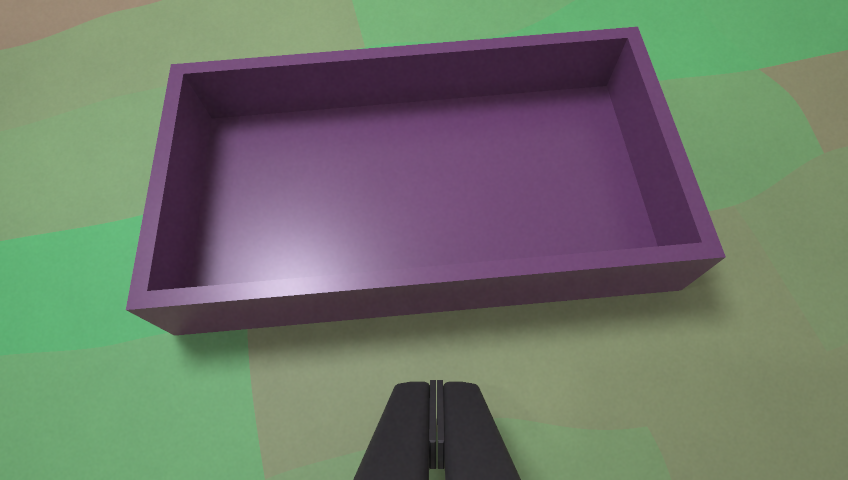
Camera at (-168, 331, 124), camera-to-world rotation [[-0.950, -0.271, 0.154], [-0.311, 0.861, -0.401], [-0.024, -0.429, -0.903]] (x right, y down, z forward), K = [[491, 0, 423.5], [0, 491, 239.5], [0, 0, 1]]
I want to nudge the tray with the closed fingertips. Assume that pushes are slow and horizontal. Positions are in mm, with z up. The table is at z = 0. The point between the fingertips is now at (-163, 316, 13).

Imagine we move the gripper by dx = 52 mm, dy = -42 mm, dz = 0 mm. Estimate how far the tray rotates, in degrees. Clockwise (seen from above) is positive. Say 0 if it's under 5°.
29

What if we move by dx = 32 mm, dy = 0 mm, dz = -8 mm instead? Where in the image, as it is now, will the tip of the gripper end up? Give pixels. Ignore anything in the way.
(308, 353)

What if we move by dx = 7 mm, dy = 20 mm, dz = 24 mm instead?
(355, 477)
